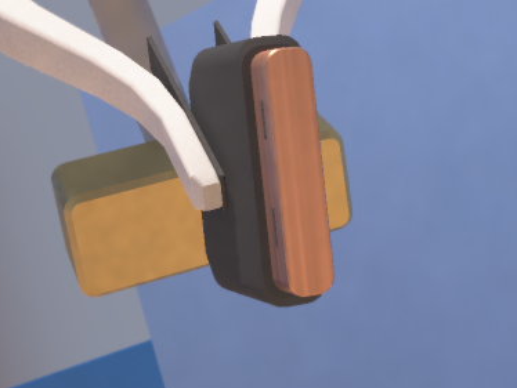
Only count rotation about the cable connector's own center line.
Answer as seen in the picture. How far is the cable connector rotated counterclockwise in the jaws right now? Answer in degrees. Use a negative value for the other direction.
-8
